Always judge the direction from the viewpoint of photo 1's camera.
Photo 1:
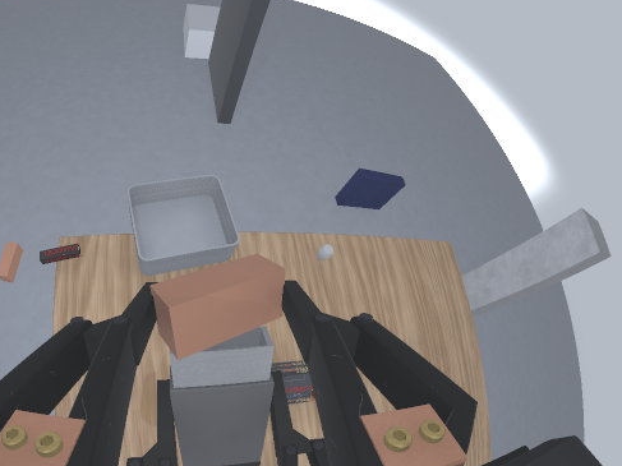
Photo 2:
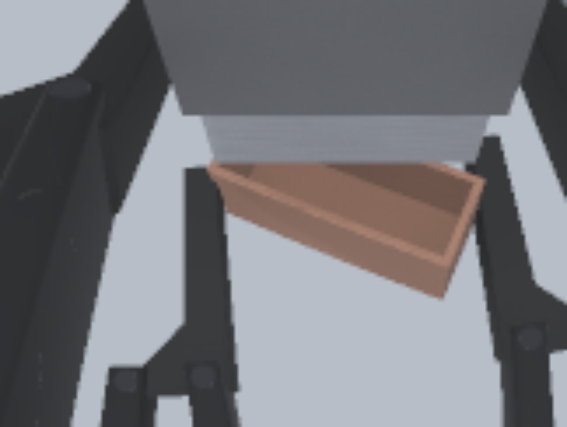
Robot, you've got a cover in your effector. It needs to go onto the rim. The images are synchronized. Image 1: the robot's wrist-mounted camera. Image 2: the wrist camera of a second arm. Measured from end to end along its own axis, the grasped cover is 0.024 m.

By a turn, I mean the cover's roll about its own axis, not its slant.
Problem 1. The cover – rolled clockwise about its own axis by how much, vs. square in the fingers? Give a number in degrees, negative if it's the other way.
-31
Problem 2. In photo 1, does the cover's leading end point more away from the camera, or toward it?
Away
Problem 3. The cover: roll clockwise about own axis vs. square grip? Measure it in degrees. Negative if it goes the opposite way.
-31
